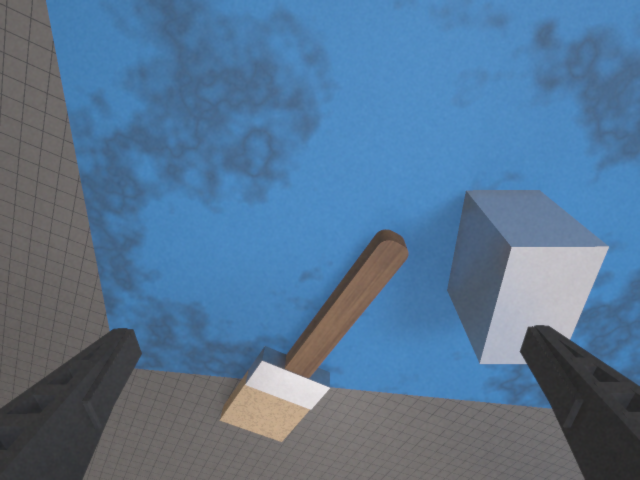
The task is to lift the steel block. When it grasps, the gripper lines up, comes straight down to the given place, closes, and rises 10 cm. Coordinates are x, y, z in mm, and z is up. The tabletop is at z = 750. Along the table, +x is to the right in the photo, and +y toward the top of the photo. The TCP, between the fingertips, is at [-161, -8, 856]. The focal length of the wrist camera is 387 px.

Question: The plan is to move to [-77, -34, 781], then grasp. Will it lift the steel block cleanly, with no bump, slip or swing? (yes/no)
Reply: yes
